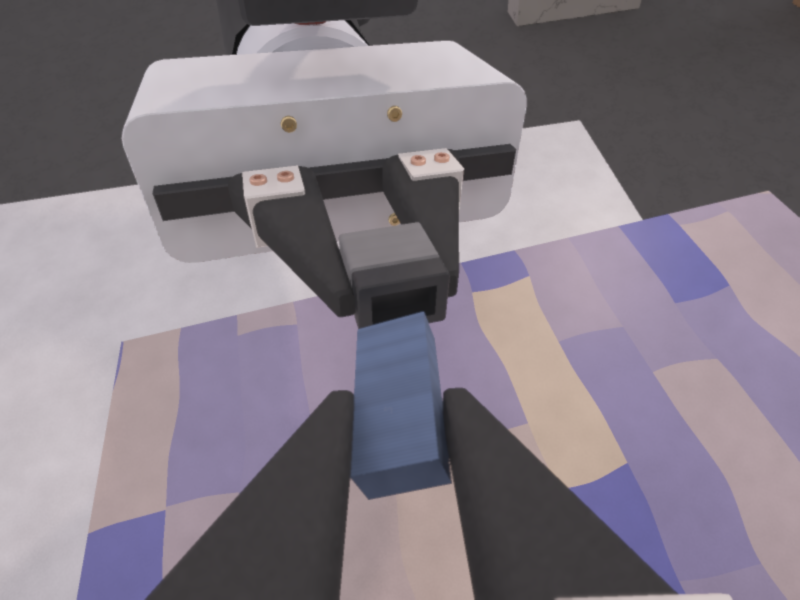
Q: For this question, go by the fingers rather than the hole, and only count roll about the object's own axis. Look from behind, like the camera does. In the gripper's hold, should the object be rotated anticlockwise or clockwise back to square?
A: It should be rotated clockwise by 19 degrees.

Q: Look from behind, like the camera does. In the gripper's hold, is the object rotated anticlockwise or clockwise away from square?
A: It's rotated anticlockwise by 19 degrees.

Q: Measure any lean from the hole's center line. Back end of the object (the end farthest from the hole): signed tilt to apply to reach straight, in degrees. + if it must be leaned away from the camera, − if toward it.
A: 4°

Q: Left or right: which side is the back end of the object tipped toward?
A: Left

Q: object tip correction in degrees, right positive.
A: -14

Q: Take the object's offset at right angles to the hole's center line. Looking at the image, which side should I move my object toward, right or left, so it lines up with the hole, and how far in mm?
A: Right, 4.1 mm

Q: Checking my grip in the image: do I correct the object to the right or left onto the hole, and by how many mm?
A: Right, 4.1 mm

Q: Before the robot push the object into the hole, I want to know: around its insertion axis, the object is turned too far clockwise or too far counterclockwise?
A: Too far counterclockwise

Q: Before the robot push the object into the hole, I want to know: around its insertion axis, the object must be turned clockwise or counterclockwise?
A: Clockwise

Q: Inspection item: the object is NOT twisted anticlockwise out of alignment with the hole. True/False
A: False

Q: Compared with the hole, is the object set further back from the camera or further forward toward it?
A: Further forward

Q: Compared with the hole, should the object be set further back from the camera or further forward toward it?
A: Further back

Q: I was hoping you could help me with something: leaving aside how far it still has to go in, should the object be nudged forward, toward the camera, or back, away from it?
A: back
